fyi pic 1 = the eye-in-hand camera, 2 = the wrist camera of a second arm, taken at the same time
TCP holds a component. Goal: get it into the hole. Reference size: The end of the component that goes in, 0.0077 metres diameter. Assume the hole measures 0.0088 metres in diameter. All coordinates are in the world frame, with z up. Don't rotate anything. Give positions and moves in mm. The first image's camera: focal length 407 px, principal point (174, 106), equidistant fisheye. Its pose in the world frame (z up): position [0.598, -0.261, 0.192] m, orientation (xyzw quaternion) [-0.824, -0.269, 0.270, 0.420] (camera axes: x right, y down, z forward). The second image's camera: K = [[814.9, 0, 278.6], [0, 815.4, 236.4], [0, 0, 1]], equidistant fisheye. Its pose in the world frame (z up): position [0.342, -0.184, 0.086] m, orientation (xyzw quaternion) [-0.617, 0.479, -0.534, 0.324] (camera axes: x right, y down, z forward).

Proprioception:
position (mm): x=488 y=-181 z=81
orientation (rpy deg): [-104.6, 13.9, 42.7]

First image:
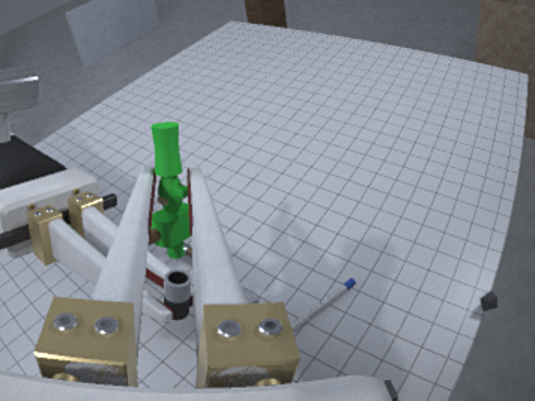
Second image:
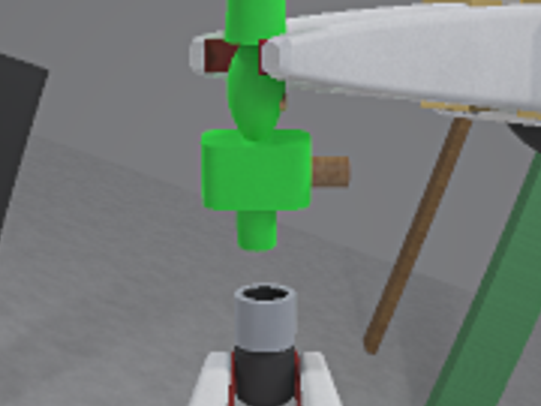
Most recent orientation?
[-104.6, 13.9, 42.7]
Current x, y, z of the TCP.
x=488 y=-181 z=81
